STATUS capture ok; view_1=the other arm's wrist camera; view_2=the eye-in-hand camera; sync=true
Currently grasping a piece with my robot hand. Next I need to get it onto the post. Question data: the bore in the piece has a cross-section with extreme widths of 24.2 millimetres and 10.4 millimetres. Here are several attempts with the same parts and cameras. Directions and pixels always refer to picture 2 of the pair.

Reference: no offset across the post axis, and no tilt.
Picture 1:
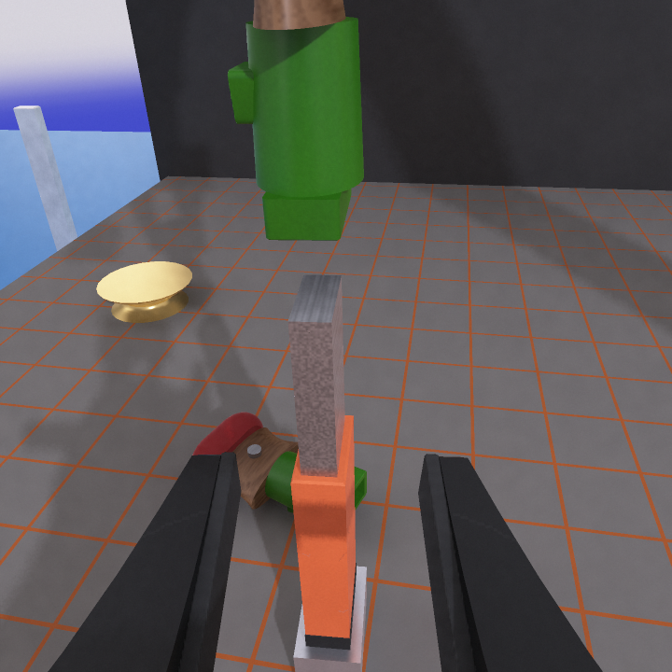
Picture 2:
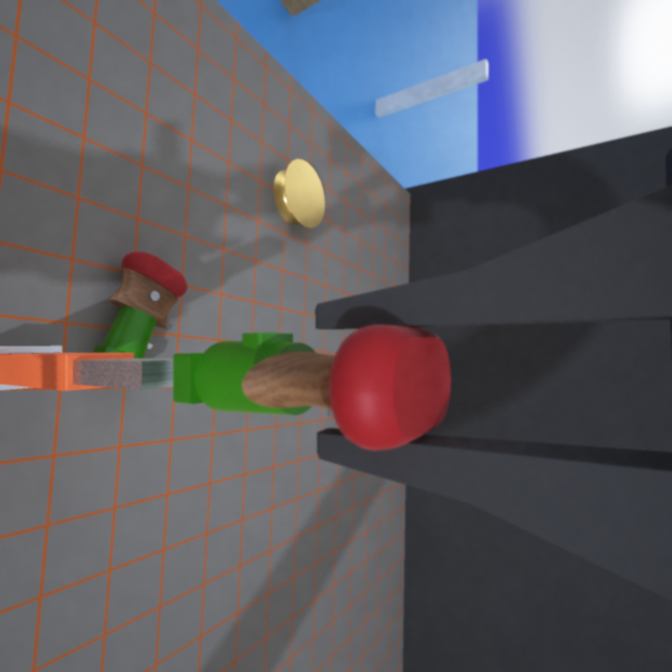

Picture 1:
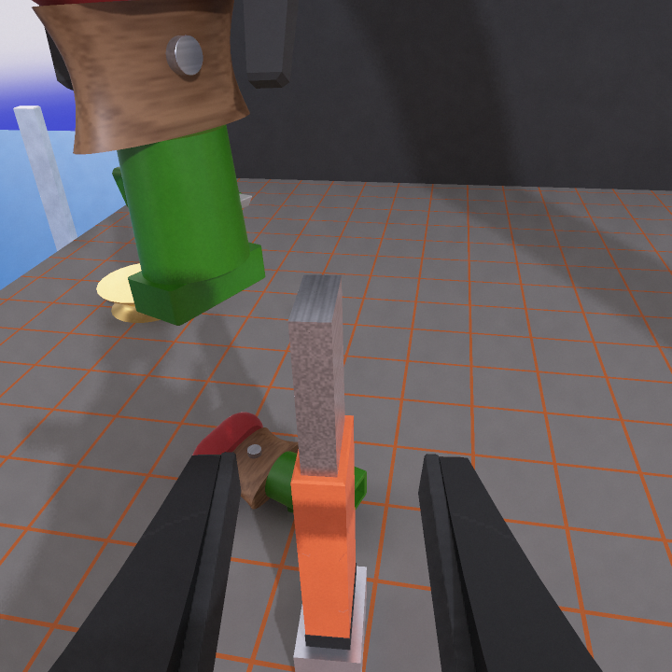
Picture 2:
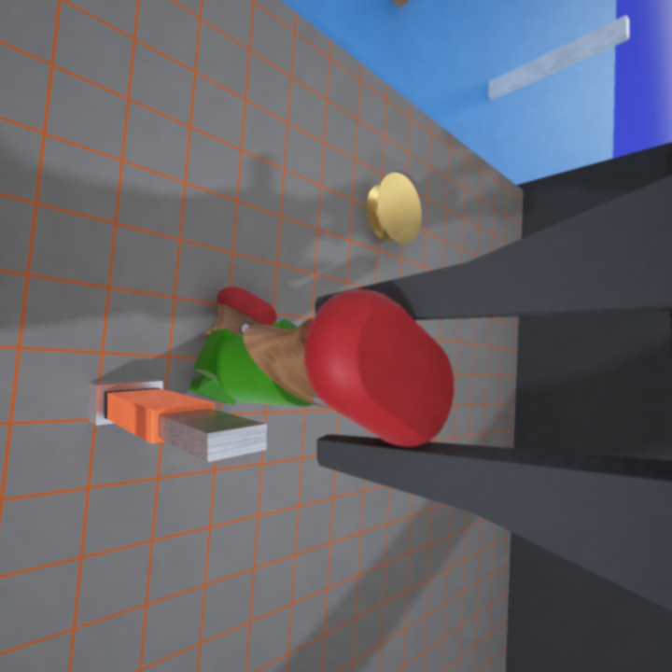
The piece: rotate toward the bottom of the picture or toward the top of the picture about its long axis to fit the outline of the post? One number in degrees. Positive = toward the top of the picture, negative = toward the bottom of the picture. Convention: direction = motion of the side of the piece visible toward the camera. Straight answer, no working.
-29
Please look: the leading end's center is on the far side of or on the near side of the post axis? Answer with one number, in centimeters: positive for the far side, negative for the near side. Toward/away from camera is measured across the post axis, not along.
-0.99
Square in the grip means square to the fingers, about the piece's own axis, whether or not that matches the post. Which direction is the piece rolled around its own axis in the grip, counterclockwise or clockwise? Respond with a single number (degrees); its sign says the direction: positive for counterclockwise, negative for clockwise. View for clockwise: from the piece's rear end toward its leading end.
-29

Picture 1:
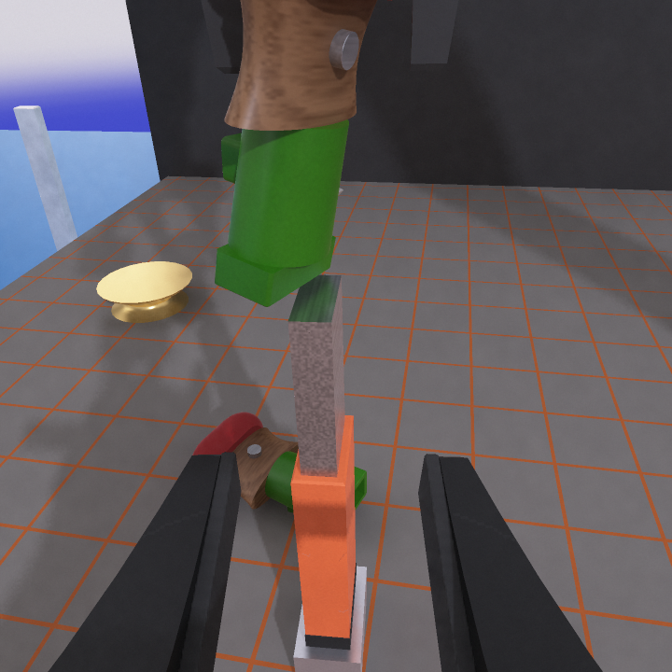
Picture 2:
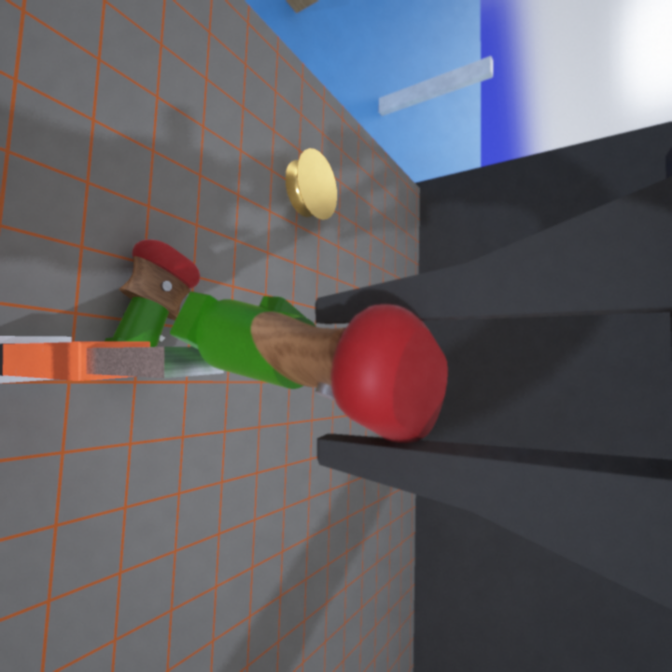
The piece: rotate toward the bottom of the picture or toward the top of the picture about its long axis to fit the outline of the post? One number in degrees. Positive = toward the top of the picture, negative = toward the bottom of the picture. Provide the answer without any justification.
-23
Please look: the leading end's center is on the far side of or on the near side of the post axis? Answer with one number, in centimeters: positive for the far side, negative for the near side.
0.31
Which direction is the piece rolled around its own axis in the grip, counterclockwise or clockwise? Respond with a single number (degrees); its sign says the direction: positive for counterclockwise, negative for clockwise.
-23

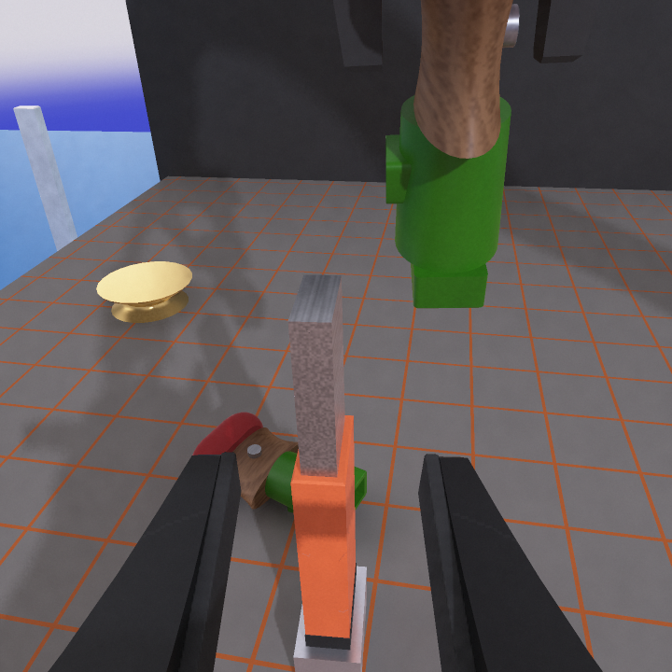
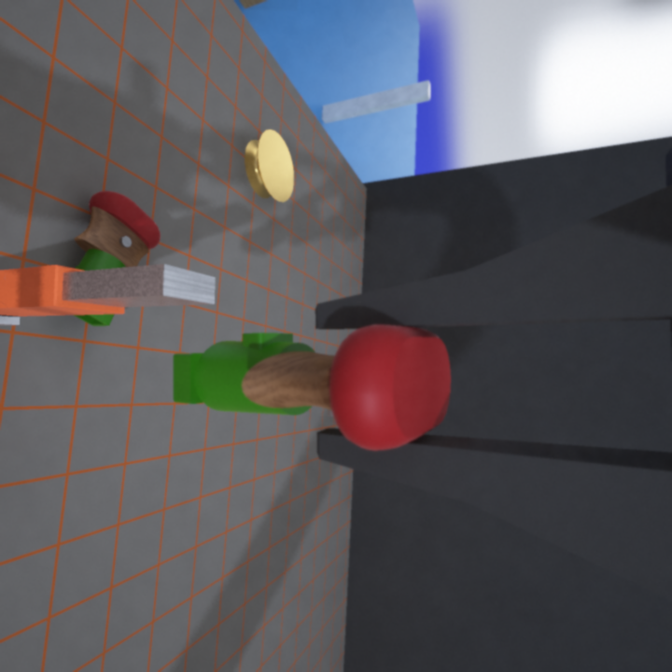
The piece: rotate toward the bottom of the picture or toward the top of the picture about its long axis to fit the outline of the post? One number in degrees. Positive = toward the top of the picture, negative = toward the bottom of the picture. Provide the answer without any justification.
2
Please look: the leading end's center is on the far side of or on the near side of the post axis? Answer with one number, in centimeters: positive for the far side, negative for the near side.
0.27
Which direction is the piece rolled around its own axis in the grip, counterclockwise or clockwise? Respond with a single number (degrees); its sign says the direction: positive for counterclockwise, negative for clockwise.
0
